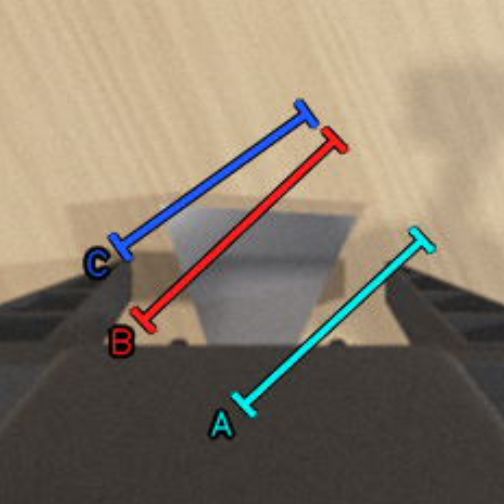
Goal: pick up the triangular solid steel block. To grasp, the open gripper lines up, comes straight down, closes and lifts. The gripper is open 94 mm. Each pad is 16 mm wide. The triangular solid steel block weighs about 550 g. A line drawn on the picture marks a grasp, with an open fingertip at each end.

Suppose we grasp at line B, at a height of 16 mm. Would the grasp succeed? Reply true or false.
false
